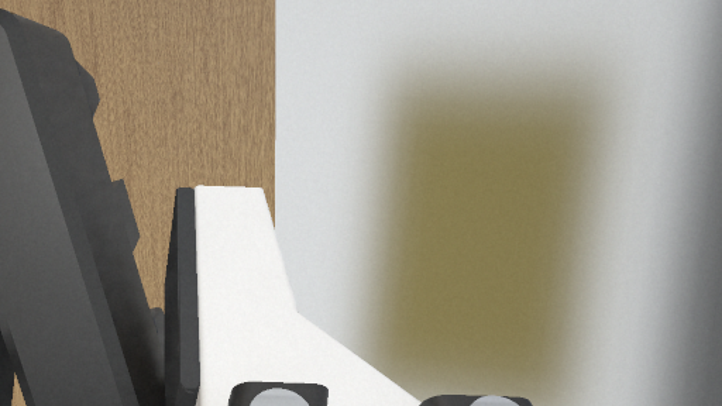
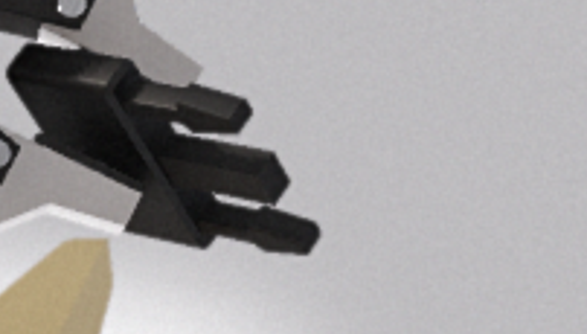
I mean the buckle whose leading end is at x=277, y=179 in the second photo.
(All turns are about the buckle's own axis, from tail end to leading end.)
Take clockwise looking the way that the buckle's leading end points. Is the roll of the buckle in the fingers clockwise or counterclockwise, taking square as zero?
Counterclockwise

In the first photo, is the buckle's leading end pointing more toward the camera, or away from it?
Away

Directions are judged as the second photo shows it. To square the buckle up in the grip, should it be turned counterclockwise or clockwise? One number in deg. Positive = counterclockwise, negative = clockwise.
19

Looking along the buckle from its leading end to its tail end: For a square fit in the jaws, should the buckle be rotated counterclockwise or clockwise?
Counterclockwise

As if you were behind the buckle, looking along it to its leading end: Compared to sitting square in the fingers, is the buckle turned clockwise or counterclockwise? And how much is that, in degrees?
19° counterclockwise
